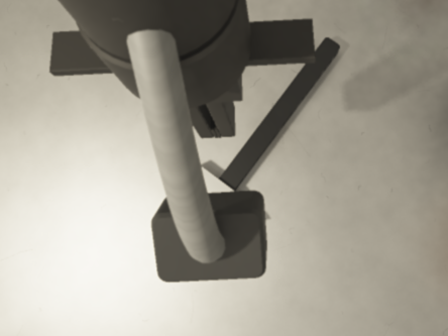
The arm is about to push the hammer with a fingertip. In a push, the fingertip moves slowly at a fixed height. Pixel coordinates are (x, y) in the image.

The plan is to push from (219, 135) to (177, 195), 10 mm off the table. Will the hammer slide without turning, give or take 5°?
No
